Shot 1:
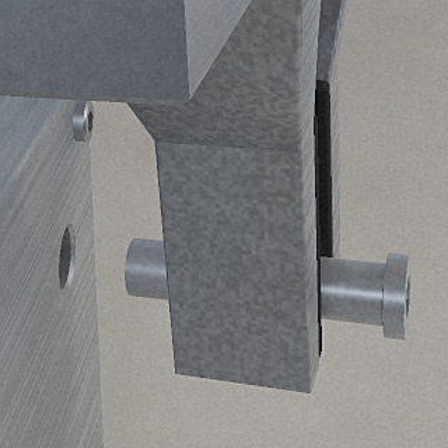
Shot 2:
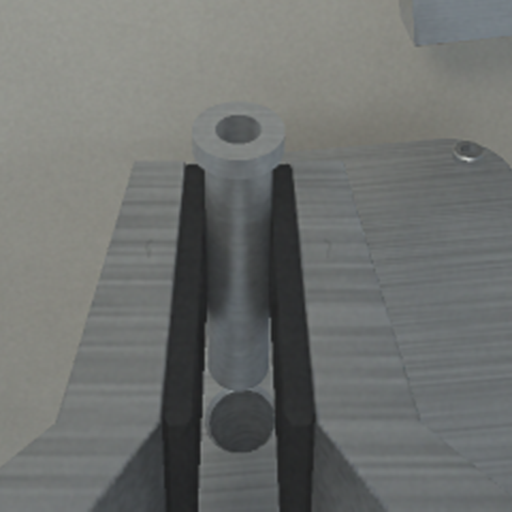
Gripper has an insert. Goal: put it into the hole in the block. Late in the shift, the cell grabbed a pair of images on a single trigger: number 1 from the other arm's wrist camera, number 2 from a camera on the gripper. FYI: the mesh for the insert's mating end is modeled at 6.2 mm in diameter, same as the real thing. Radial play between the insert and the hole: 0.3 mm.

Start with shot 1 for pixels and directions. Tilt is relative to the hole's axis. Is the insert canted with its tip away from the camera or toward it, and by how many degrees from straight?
Tip away from the camera, 6°
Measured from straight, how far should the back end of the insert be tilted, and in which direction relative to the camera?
6°, away from the camera
